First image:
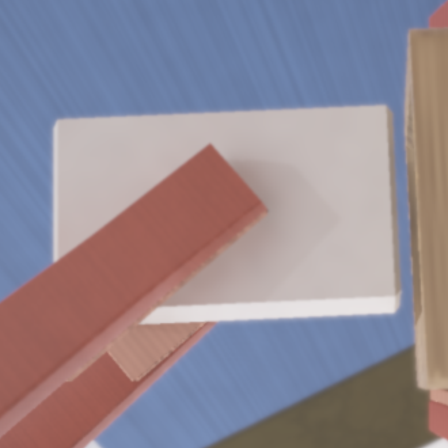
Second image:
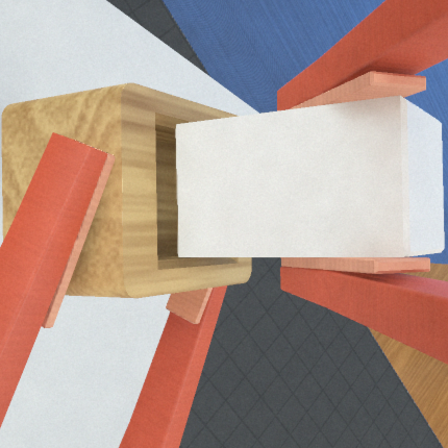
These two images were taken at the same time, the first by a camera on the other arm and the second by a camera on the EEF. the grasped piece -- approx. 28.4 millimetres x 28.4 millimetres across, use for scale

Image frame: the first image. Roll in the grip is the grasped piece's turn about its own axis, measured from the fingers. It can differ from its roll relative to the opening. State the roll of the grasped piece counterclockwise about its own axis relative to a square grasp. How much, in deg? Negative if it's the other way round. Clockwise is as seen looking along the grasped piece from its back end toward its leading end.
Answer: 0
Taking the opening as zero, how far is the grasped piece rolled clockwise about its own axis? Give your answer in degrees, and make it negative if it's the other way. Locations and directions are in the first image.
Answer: 0
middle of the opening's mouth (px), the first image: (413, 217)
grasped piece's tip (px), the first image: (396, 218)
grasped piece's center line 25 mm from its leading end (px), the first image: (242, 225)
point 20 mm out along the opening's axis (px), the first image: (290, 223)
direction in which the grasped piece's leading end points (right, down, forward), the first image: [1.00, -0.05, 0.01]
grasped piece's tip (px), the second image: (210, 194)
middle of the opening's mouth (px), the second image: (200, 194)
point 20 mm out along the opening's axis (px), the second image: (276, 190)
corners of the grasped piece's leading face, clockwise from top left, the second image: (175, 129), (238, 144), (240, 249), (177, 253)
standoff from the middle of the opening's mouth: 3 mm
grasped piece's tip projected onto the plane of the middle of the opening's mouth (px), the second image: (200, 194)
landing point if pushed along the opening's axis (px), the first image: (413, 217)
